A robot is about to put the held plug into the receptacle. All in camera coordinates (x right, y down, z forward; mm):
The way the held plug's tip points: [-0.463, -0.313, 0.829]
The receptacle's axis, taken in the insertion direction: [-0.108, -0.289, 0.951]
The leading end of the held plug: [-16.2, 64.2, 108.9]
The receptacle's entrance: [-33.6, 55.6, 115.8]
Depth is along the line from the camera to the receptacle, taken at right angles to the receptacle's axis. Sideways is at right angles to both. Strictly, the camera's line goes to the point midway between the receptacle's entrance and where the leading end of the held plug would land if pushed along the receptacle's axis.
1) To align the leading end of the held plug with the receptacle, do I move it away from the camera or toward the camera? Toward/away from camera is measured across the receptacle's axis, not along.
Toward
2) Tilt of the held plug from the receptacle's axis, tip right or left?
Left
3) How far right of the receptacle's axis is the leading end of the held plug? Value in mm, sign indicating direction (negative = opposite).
17
